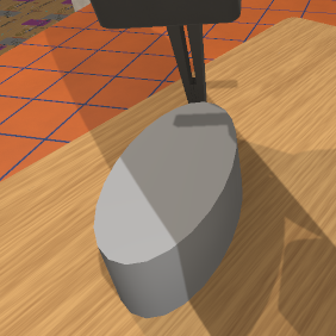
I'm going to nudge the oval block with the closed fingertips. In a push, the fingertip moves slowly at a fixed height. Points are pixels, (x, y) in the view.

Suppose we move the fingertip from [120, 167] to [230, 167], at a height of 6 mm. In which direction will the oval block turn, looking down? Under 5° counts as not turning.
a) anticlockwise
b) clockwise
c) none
b
